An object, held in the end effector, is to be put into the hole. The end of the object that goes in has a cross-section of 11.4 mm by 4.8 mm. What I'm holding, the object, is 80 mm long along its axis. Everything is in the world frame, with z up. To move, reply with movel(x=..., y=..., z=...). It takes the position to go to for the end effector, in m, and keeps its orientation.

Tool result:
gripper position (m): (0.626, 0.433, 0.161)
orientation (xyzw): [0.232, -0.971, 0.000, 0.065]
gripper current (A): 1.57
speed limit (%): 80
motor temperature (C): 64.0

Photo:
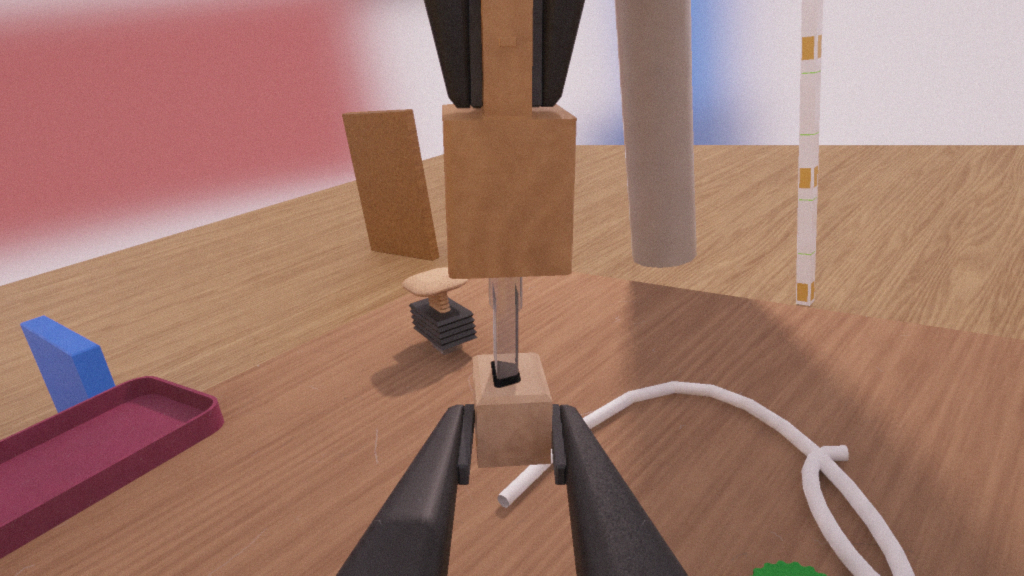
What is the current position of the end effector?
(0.626, 0.433, 0.161)

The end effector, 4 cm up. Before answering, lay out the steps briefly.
Now at (0.626, 0.433, 0.161)
Move by (0.000, 0.000, 0.040)
x: 0.626 + 0.000 = 0.626
y: 0.433 + 0.000 = 0.433
z: 0.161 + 0.040 = 0.201
=> movel(x=0.626, y=0.433, z=0.201)
